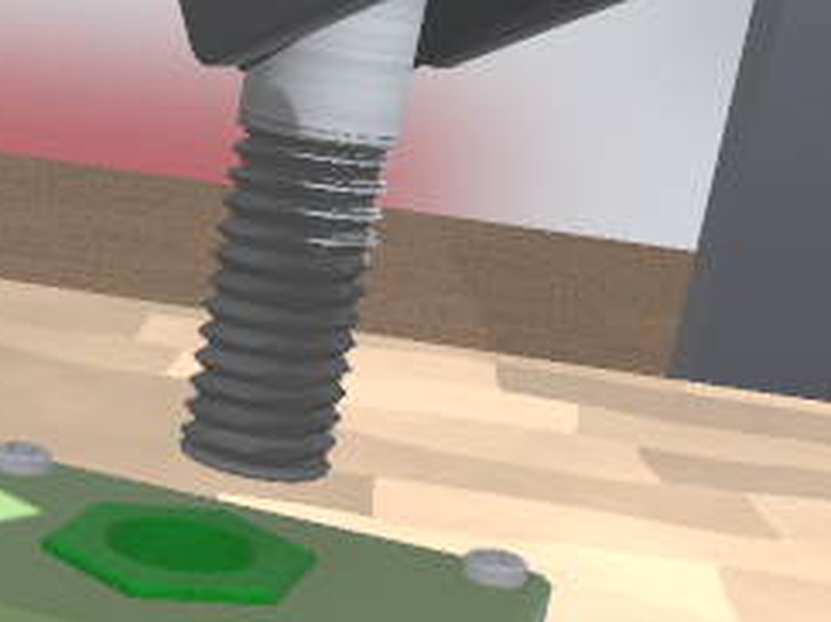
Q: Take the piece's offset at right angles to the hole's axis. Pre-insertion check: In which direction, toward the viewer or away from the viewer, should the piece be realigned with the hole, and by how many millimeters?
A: Toward the viewer, 6.5 mm
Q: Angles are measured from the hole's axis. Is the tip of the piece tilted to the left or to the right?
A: The tip is tilted to the left.
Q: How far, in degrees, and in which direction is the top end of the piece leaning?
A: 2° to the right
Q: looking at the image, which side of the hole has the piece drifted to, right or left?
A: right
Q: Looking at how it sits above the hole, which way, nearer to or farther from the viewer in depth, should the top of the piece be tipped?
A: Toward the viewer
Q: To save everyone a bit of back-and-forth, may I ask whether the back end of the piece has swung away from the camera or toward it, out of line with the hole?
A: Away
